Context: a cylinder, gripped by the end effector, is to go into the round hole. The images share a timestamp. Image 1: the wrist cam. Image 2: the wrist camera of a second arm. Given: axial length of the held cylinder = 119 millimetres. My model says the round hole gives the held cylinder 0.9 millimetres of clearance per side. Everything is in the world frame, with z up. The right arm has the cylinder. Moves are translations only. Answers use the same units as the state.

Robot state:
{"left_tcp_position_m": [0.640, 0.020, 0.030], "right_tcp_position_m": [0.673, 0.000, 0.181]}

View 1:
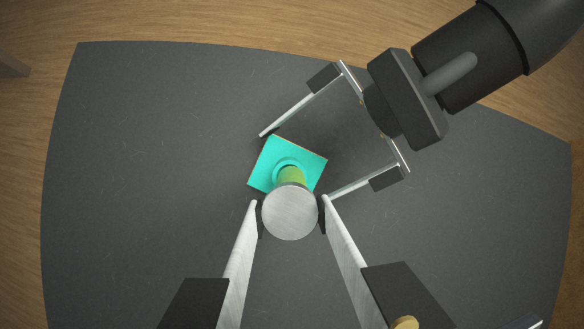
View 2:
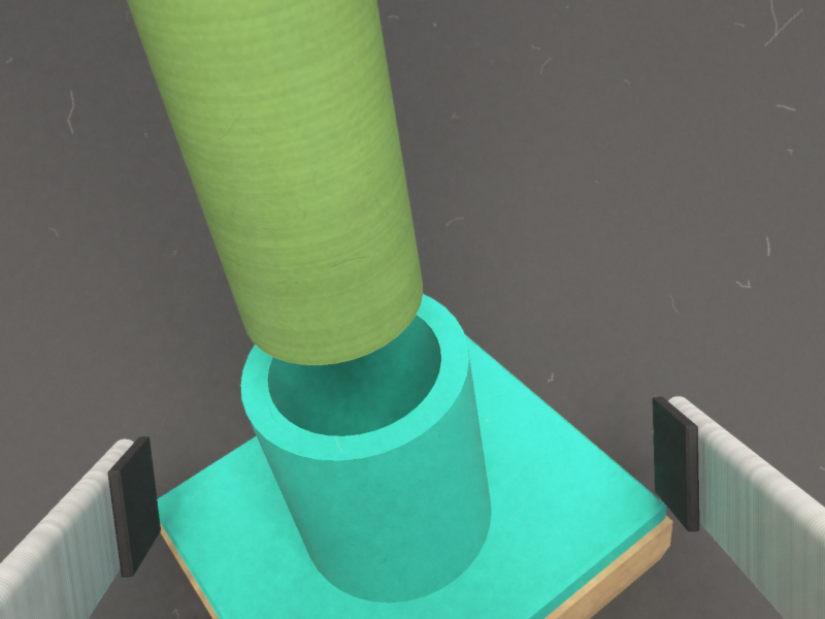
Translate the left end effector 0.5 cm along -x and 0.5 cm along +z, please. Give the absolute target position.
[0.635, 0.020, 0.035]
